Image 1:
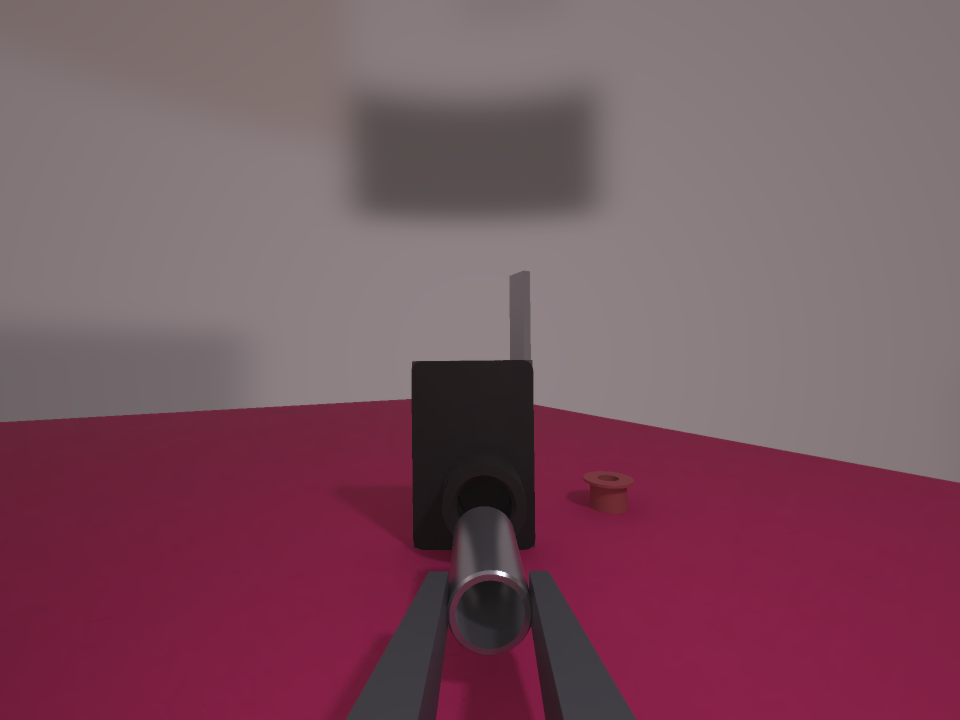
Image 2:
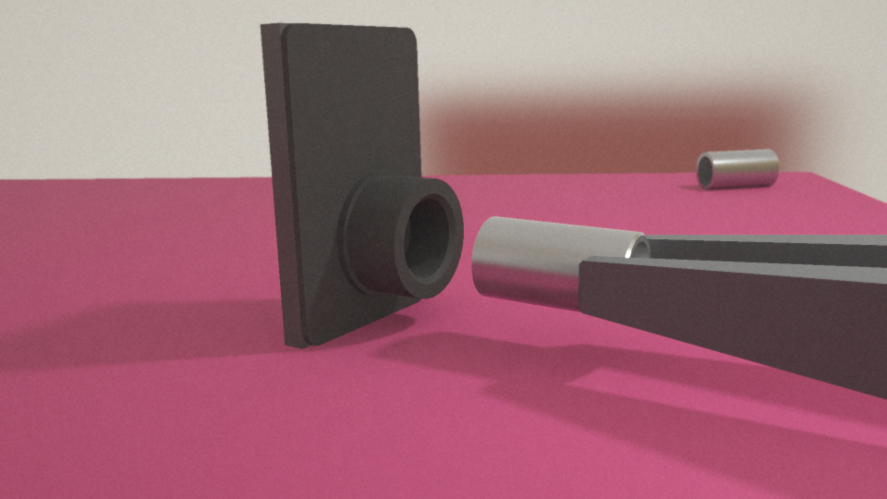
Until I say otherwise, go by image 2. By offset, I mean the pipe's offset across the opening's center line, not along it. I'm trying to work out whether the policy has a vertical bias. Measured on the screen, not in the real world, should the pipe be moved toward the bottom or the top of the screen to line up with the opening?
Top

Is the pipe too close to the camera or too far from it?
Too far

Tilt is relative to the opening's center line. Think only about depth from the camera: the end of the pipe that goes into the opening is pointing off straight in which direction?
Toward the camera

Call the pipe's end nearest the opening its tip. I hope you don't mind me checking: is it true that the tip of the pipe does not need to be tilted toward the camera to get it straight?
Yes

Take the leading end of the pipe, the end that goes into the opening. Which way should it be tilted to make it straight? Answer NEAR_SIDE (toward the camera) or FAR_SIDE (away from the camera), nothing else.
FAR_SIDE
